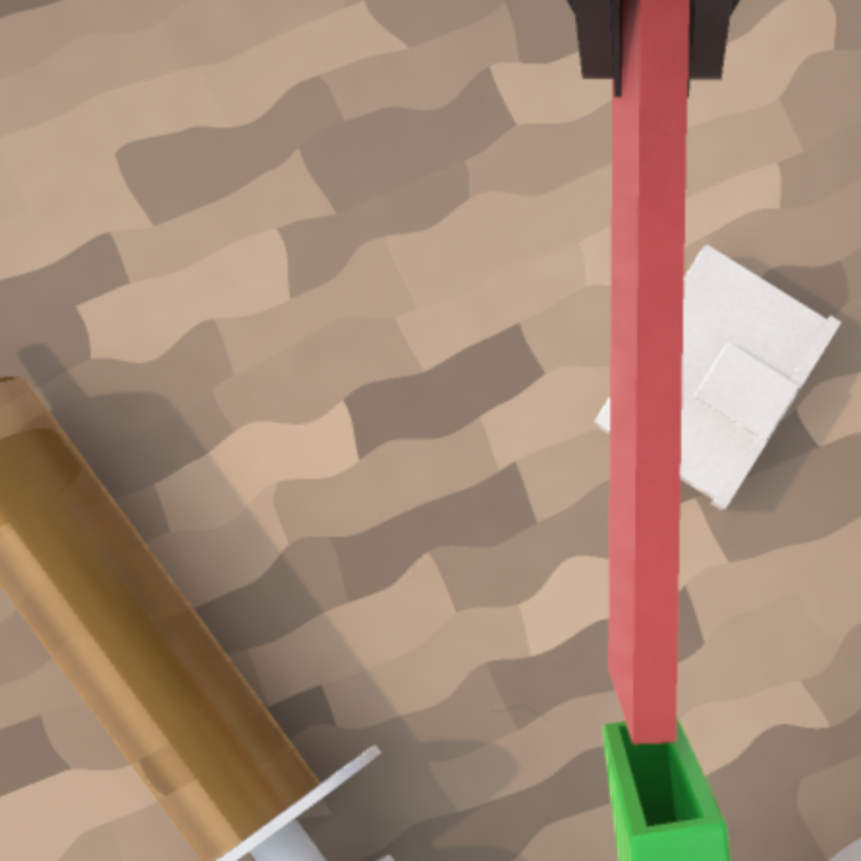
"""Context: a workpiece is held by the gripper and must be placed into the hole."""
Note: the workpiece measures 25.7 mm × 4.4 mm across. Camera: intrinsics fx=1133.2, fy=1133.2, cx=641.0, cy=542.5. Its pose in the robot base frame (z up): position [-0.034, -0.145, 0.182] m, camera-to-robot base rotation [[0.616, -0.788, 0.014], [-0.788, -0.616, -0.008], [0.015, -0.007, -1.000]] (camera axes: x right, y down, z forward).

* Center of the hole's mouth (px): [656, 766]
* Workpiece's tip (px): [638, 703]
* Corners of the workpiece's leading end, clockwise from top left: [608, 671], [643, 670], [676, 743], [632, 744]
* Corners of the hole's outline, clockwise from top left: [618, 726], [664, 719], [704, 817], [646, 827]
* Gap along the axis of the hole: 2.1 mm
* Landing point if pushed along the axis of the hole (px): [641, 721]
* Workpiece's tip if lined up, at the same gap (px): [654, 746]

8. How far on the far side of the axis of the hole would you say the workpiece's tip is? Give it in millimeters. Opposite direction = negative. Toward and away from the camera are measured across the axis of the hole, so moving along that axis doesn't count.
+13.6

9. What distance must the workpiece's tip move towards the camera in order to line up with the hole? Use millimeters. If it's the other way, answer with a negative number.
+13.6

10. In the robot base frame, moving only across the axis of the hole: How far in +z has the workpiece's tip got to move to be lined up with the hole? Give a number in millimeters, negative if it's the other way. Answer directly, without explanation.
+13.3

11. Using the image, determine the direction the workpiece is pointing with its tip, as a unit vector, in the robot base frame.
[-0.78, -0.60, -0.18]

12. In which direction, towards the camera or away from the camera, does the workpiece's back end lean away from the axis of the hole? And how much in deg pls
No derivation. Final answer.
Away, 1 degree

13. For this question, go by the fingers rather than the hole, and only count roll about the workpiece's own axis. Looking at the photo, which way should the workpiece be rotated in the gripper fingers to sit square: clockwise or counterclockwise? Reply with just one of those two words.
clockwise

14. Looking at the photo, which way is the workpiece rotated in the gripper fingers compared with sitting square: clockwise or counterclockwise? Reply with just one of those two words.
counterclockwise

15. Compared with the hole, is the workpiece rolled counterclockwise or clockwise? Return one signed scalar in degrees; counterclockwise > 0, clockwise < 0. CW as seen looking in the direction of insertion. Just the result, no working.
0

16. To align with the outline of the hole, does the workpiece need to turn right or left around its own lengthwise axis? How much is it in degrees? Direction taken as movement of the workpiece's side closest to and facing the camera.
0 degrees

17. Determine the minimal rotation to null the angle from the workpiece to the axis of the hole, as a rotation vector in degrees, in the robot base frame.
[-1, -1, 7]
